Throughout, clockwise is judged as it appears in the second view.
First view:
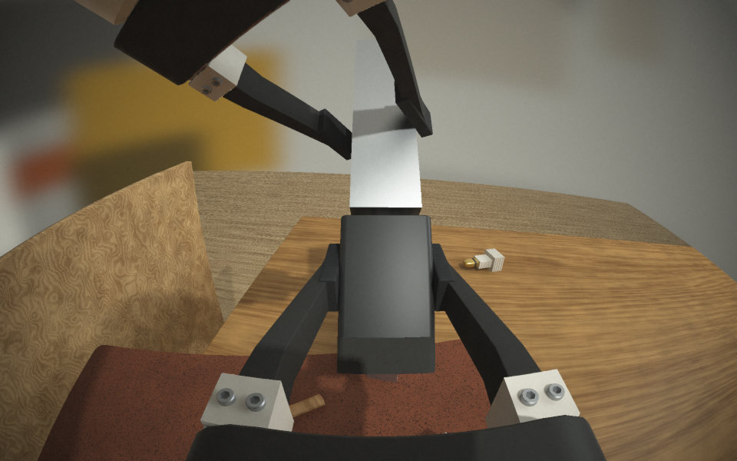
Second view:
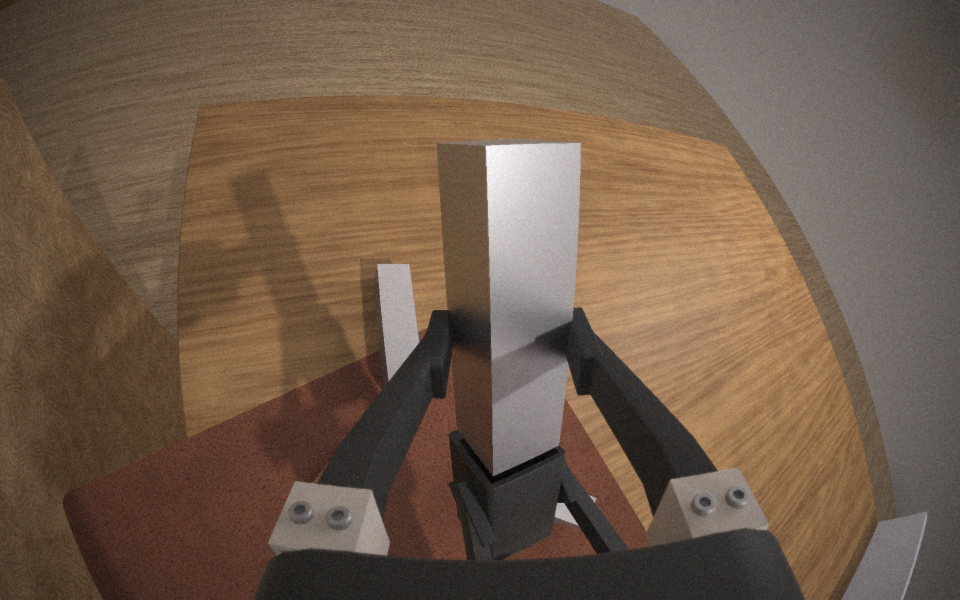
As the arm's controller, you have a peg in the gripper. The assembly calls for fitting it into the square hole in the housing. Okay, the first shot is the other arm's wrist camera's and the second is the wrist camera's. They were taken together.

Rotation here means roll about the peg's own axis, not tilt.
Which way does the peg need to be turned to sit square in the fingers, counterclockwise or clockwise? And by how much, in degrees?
30° clockwise
